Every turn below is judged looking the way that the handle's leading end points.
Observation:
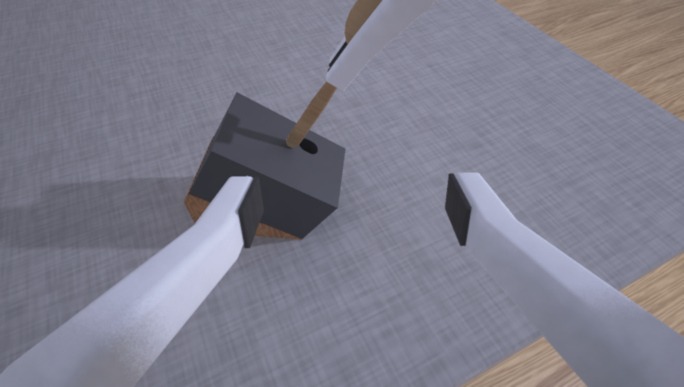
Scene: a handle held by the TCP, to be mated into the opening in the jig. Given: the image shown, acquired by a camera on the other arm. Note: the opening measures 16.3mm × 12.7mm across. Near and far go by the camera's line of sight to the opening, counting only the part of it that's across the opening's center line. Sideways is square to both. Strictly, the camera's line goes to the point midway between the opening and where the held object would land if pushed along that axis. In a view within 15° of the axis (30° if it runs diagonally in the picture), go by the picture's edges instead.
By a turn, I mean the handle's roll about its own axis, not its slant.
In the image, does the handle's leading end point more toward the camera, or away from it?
away
